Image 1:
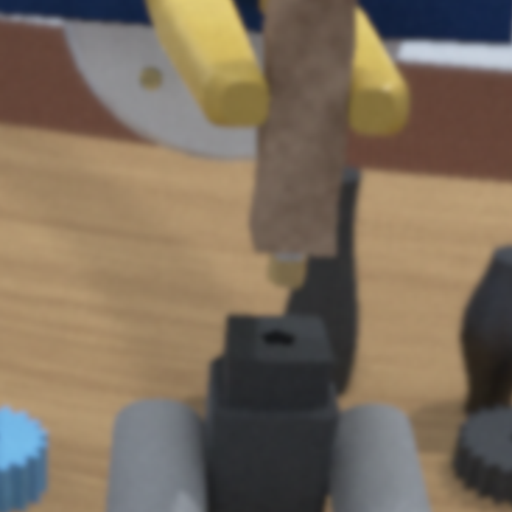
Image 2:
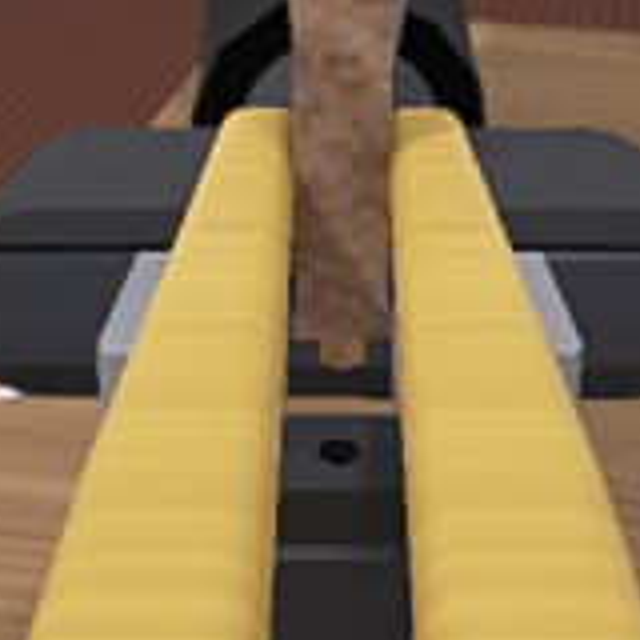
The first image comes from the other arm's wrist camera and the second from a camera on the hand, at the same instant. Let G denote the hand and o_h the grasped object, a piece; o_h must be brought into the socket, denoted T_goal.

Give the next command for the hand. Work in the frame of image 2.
Move the piece 2.8 mm towards the camera. Then slide it straight in.
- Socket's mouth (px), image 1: (278, 337)
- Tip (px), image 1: (285, 281)
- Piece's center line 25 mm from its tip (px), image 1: (306, 55)
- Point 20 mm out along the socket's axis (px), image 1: (294, 171)
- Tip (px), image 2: (341, 357)
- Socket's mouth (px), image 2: (339, 450)
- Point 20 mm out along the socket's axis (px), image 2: (339, 261)
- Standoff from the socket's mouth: 8.3 mm
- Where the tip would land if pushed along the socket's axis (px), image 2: (341, 432)
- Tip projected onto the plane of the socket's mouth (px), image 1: (278, 348)
